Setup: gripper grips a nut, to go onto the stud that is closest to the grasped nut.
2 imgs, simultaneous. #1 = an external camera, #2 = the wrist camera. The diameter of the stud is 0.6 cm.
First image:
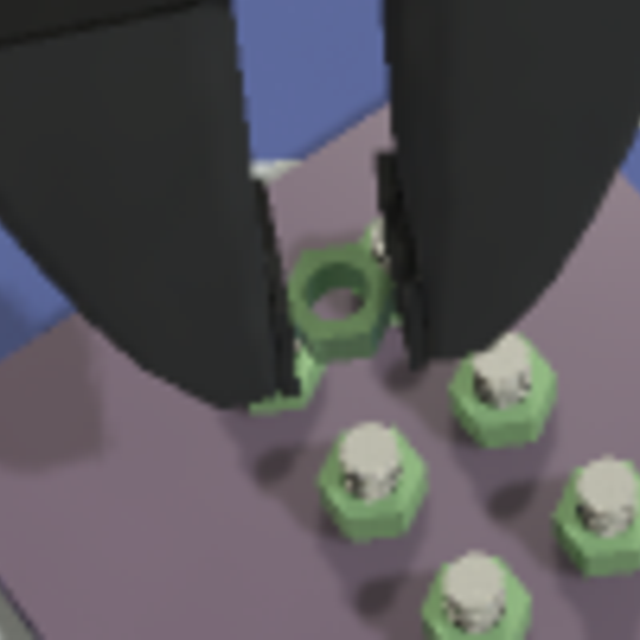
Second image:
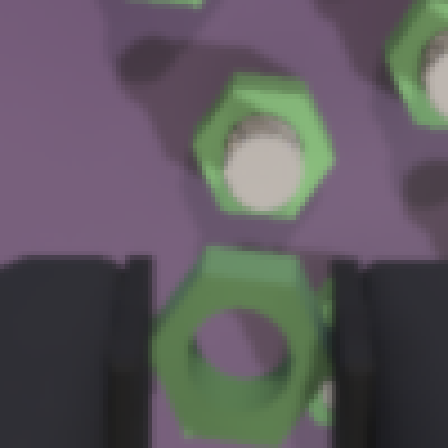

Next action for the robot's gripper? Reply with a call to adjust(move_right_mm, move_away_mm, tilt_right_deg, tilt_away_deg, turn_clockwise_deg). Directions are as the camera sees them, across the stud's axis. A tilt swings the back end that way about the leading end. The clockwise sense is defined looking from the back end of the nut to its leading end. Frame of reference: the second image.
adjust(1.1, -0.8, 2, 0, 0)
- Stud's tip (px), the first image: [368, 448]
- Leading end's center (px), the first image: [342, 317]
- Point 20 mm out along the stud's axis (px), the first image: [357, 351]
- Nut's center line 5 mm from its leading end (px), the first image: [336, 291]
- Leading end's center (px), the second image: [244, 327]
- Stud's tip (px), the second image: [263, 173]
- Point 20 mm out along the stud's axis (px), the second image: [262, 266]
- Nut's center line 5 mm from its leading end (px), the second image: [239, 359]
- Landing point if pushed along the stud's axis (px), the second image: [248, 183]
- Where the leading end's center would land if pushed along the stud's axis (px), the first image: [359, 458]
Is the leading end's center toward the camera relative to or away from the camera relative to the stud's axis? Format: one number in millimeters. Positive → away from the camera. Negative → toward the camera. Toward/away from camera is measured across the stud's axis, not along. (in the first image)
-0.8
